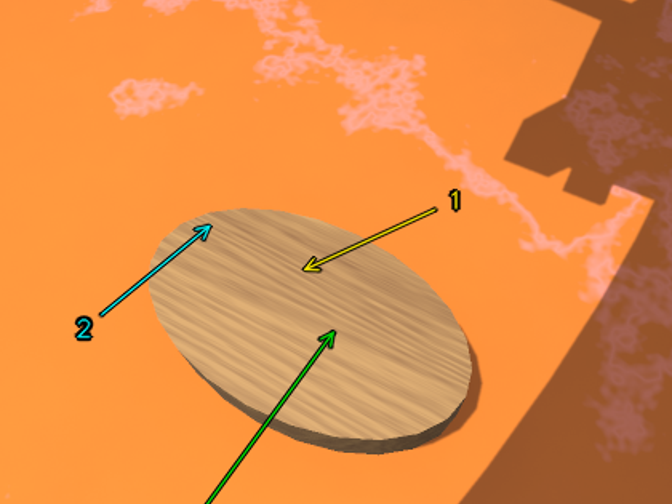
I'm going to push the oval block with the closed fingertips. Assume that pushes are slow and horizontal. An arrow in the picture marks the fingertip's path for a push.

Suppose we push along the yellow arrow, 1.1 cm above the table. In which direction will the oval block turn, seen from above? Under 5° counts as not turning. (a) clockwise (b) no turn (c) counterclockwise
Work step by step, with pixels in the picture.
The push goes from (435, 209) to (305, 269).
In the picture, it goes mostly left.
The center of mass is at (308, 326).
The push's line passes above the center of mass.
Pushing left, above the center of mass, turns it counterclockwise.
Answer: c
